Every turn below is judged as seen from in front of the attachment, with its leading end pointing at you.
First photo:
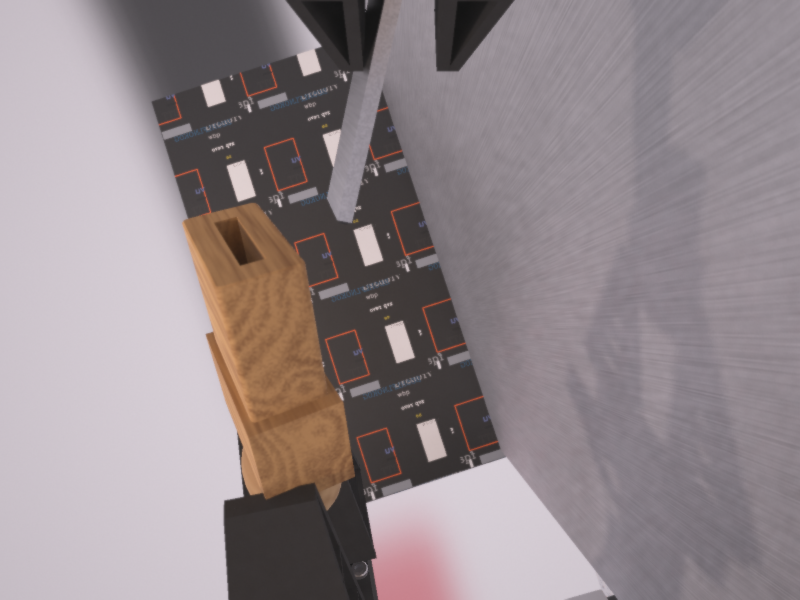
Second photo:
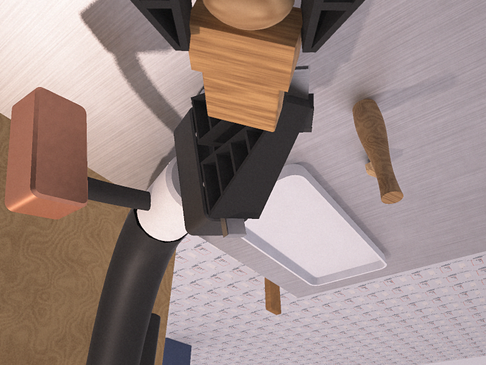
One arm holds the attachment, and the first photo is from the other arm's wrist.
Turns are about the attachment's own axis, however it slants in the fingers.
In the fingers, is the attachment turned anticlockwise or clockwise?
anticlockwise
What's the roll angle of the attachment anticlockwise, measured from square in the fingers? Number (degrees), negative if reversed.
+16.0
